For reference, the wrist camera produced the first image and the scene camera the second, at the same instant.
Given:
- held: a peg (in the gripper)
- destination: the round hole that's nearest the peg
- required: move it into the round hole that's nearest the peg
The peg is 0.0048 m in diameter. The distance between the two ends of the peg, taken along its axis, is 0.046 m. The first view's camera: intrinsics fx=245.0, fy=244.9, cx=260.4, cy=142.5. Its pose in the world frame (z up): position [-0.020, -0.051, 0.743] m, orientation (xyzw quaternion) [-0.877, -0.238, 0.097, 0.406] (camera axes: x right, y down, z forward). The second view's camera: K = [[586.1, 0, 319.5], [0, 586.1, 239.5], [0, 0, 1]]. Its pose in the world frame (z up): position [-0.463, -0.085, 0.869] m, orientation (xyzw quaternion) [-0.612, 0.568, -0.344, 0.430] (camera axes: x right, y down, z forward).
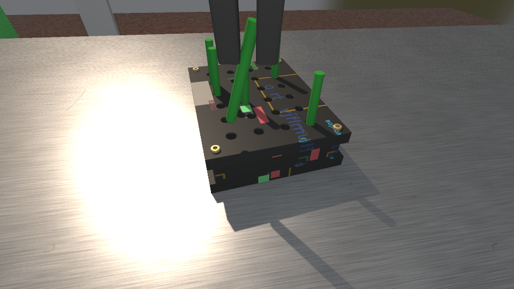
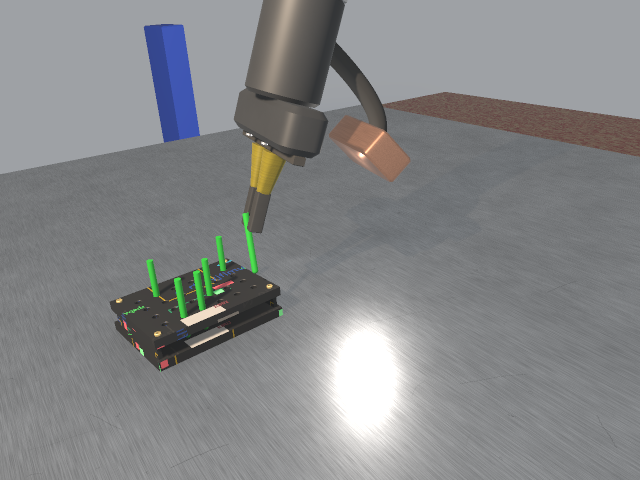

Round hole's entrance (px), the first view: (231, 135)
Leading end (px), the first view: (230, 122)
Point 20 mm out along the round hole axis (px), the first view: (228, 101)
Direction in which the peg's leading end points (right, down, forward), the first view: [-0.26, 0.72, 0.64]
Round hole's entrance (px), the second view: (253, 286)
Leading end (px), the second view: (255, 273)
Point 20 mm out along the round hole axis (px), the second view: (250, 263)
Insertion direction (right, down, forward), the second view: [0.07, 0.92, 0.39]
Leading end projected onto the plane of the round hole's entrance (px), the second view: (257, 285)
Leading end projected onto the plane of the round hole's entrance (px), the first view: (231, 139)

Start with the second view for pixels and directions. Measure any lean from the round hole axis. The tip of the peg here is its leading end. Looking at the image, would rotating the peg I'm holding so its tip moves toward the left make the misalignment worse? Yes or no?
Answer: No

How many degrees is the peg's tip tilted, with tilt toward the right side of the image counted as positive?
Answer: 2°

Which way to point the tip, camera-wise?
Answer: Away from the camera.

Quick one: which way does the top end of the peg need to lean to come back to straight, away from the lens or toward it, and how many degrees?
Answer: Toward the lens, 14°

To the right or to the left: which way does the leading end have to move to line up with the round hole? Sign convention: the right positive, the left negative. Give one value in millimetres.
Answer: -2.8

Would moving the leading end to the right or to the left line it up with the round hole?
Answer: Left

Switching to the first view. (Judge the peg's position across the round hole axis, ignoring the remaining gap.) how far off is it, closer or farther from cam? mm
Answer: closer, 2.9 mm

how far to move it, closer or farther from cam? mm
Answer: farther, 2.9 mm
